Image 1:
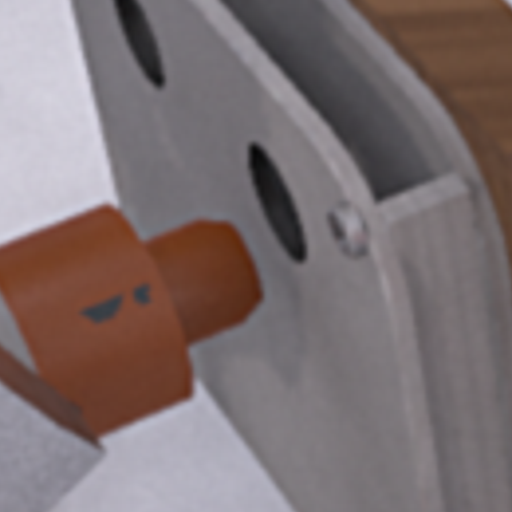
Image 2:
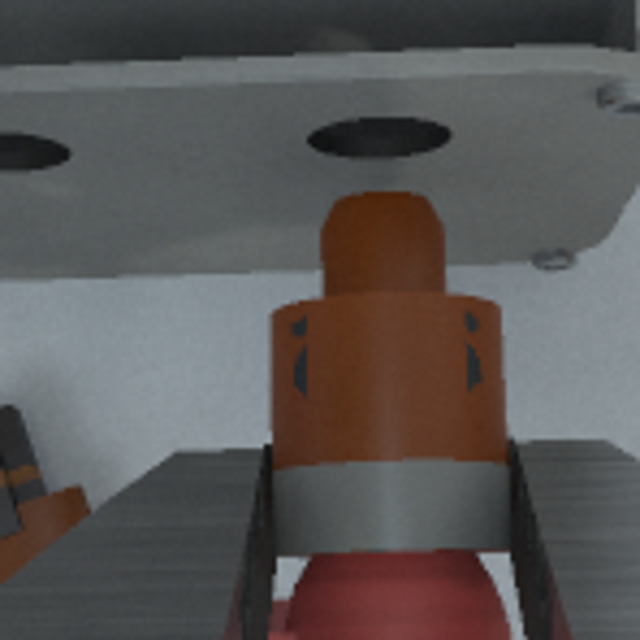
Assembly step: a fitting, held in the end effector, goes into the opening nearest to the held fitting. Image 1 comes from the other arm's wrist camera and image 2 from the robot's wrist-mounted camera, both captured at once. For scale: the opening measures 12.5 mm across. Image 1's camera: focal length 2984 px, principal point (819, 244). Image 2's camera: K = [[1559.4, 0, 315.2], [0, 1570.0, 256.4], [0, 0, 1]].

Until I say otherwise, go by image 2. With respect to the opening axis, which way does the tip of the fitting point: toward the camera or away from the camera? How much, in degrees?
0°
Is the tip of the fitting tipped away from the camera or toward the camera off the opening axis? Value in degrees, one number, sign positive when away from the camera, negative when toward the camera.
0
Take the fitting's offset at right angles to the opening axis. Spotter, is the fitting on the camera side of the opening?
No
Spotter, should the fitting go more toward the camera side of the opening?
Yes
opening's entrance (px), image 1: (276, 203)
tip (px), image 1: (243, 262)
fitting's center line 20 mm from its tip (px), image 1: (47, 343)
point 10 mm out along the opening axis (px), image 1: (180, 242)
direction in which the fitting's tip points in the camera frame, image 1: [0.84, -0.38, 0.40]
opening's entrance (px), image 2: (379, 138)
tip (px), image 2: (381, 203)
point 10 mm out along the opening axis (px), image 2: (383, 252)
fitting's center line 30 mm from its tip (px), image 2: (392, 548)
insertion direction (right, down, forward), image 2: [-0.02, -0.98, 0.21]
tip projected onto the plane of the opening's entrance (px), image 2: (379, 155)
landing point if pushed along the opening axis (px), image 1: (284, 245)
